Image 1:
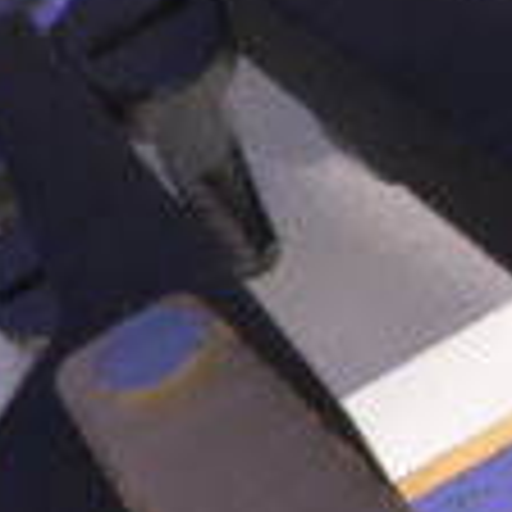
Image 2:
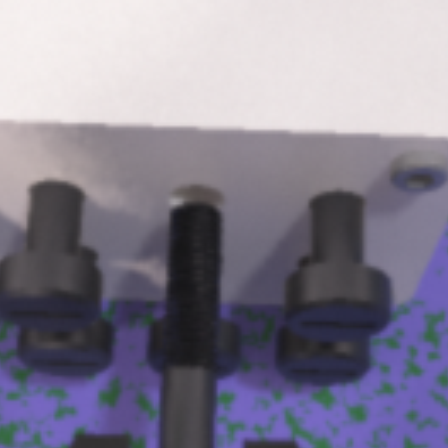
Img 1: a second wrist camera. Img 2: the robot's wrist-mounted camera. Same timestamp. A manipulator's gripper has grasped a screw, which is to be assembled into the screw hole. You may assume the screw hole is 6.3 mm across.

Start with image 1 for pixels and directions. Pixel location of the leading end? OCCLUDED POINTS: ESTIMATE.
(239, 236)

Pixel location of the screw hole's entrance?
(242, 244)

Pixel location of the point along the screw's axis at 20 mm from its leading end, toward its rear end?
(188, 129)

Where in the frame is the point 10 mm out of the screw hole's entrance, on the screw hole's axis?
(218, 195)

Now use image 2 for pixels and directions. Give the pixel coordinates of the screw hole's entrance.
(197, 199)

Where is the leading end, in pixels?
(196, 213)

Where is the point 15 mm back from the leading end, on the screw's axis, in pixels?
(190, 344)

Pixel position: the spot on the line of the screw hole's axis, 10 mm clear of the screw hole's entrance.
(193, 284)

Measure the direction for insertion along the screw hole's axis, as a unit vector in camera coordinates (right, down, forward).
[0.03, -0.94, 0.33]

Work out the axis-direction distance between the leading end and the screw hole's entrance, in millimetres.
1.7

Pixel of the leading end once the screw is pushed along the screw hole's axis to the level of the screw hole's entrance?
(197, 199)

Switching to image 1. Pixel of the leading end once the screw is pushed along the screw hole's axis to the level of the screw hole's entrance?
(243, 244)

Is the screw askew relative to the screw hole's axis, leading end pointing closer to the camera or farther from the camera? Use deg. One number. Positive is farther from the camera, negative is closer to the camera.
0.0
